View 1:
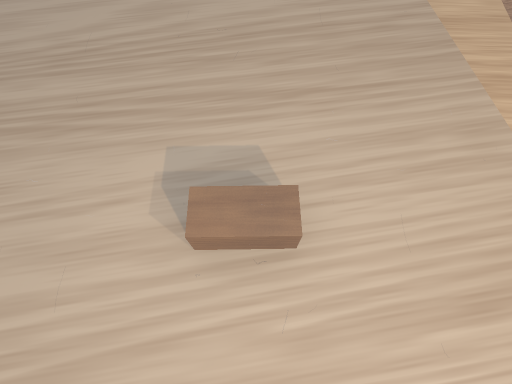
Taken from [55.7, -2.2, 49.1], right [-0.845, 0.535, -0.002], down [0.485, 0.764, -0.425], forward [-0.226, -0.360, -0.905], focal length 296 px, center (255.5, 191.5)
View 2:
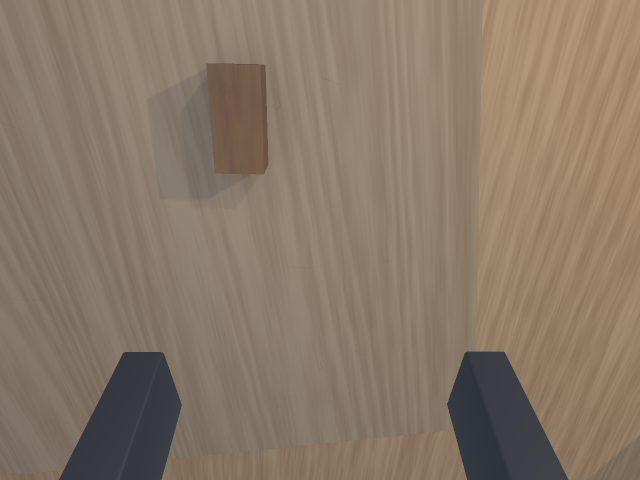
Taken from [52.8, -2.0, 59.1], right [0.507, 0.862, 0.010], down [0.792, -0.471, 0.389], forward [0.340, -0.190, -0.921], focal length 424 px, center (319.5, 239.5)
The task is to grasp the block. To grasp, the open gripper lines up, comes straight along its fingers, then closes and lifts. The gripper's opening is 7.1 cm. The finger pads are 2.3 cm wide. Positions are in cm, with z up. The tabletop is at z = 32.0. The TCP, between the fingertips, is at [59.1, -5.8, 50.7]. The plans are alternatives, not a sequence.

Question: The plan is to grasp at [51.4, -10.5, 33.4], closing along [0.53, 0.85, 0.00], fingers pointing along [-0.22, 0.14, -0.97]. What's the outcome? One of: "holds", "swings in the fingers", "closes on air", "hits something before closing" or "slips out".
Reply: hits something before closing

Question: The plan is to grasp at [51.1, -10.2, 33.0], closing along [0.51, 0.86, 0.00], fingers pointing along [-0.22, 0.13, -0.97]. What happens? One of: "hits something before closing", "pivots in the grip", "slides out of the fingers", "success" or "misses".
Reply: hits something before closing

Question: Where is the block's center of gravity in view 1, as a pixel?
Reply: [244, 218]

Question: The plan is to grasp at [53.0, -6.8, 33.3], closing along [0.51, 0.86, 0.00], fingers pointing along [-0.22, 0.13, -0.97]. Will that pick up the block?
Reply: Yes.

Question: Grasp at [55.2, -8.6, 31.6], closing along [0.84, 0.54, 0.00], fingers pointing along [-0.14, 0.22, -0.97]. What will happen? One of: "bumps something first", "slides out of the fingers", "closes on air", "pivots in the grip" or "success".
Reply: bumps something first

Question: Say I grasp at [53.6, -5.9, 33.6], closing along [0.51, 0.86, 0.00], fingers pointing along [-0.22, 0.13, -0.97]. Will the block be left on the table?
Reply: No.

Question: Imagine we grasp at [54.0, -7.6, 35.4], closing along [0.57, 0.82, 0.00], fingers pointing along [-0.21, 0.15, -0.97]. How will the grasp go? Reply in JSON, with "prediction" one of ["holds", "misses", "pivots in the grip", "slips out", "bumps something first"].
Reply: {"prediction": "misses"}

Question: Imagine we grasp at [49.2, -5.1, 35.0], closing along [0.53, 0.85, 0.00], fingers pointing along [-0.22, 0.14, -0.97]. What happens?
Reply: The fingers miss it, and close on air.

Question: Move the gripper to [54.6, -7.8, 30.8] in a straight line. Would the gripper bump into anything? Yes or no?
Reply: Yes
